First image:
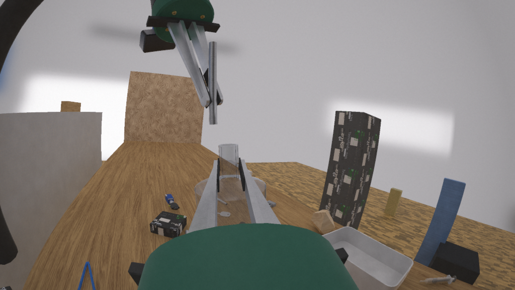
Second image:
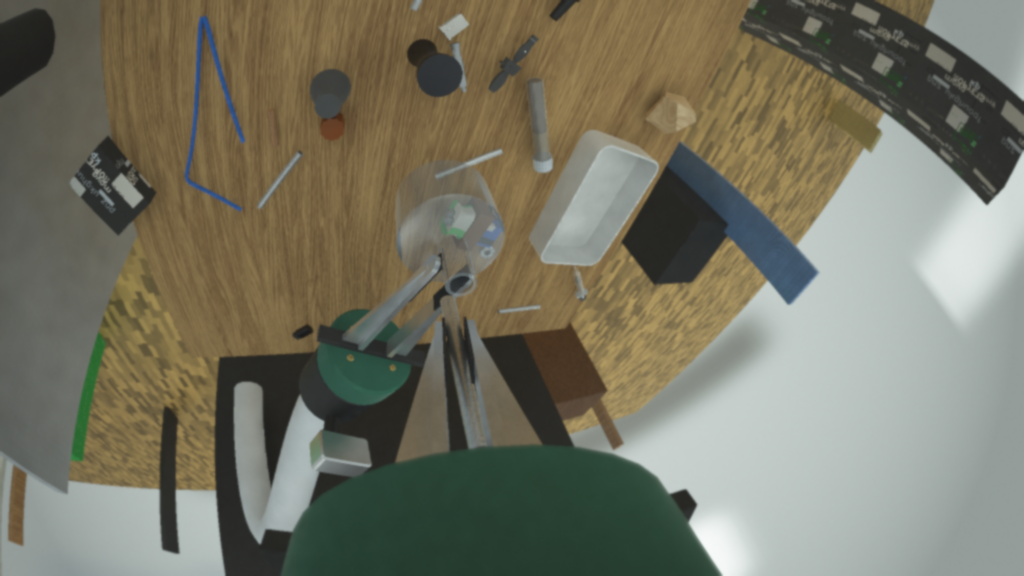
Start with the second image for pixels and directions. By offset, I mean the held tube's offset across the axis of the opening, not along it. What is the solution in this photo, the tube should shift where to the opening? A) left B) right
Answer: B
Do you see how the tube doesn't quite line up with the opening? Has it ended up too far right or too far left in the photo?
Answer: It's ended up too far left.
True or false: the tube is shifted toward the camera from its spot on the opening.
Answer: True
